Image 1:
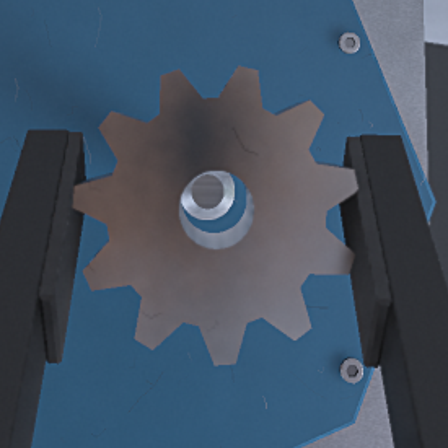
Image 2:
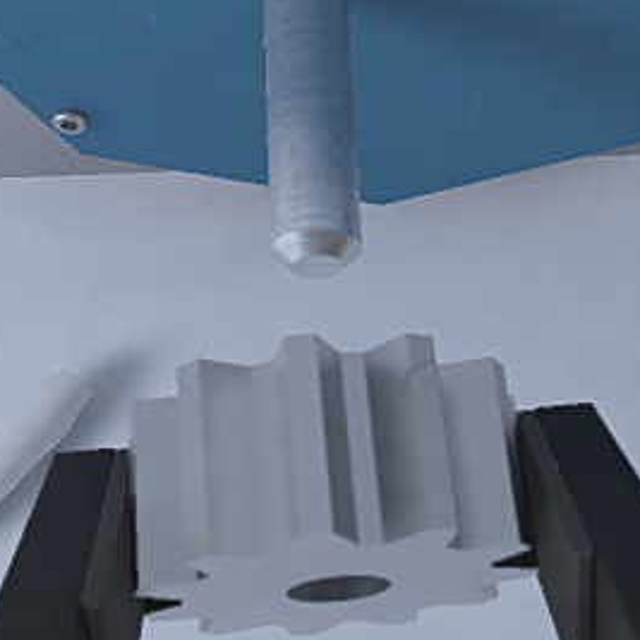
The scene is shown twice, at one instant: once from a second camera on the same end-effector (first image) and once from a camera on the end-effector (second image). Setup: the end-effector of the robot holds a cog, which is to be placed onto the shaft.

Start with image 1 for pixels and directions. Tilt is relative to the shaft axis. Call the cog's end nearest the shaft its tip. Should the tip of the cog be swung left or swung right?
It should be swung left.
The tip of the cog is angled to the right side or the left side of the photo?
It is angled to the right side.
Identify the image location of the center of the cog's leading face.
(214, 198)
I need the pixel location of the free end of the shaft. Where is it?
(207, 191)
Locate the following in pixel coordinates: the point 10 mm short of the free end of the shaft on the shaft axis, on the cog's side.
(211, 195)
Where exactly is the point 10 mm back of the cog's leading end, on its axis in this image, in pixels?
(215, 204)
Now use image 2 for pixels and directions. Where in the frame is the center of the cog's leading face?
(322, 413)
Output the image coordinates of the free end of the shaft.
(316, 267)
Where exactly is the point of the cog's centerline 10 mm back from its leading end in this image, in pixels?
(331, 507)
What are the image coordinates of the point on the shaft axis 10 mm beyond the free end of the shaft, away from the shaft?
(320, 353)
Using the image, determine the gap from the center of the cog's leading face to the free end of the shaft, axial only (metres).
0.017
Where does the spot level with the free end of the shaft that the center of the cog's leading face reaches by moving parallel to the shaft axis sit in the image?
(316, 267)
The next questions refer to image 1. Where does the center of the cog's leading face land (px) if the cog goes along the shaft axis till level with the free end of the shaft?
(207, 192)
